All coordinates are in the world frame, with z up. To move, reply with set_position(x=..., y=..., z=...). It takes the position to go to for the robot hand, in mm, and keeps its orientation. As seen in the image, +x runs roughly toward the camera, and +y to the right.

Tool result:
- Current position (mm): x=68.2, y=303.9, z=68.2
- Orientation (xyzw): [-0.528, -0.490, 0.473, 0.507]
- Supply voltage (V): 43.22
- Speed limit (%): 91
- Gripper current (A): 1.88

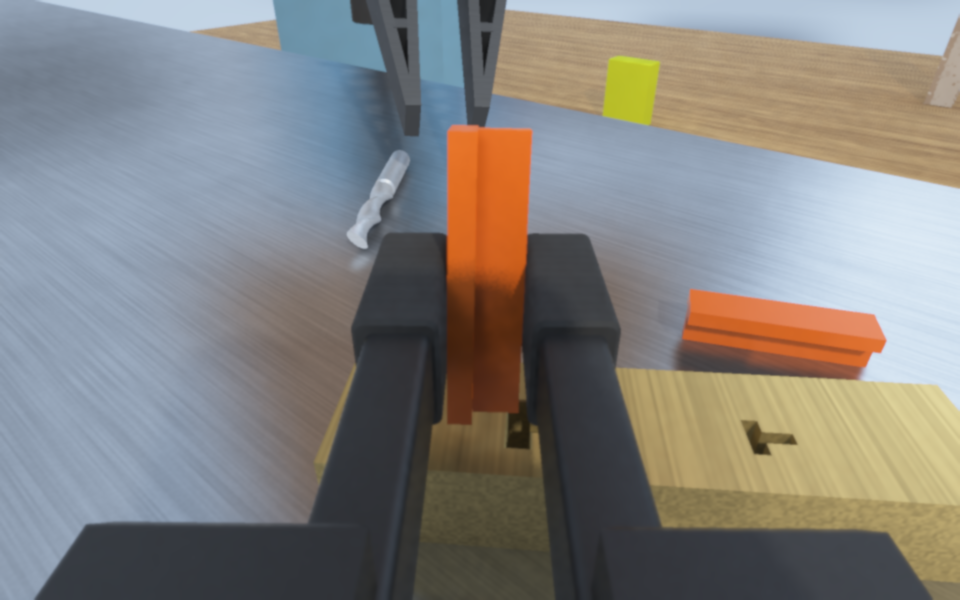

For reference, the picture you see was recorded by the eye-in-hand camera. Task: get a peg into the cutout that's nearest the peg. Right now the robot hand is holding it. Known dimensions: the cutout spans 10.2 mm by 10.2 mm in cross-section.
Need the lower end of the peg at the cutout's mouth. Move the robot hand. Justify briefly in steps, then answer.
Now at x=68.2, y=303.9, z=68.2
Move by x=-2.9, y=9.1, z=-7.0
x: 68.2 - 2.9 = 65.3
y: 303.9 + 9.1 = 313.0
z: 68.2 - 7.0 = 61.2
Final answer: set_position(x=65.3, y=313.0, z=61.2)
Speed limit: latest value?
91%
